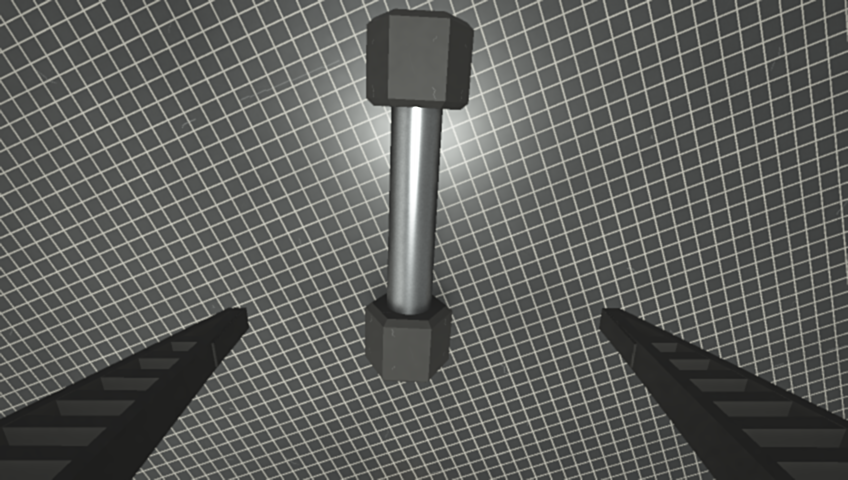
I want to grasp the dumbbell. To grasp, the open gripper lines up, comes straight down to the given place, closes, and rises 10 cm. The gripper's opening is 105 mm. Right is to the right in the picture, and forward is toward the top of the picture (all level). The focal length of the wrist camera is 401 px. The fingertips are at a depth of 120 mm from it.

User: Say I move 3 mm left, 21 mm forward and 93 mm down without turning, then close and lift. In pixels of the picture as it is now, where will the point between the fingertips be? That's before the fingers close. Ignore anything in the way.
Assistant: [417, 190]

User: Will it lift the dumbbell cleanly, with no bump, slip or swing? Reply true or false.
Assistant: true

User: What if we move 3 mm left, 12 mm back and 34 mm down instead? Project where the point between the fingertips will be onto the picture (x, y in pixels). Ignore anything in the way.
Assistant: [416, 303]

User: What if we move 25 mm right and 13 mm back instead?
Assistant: [505, 355]
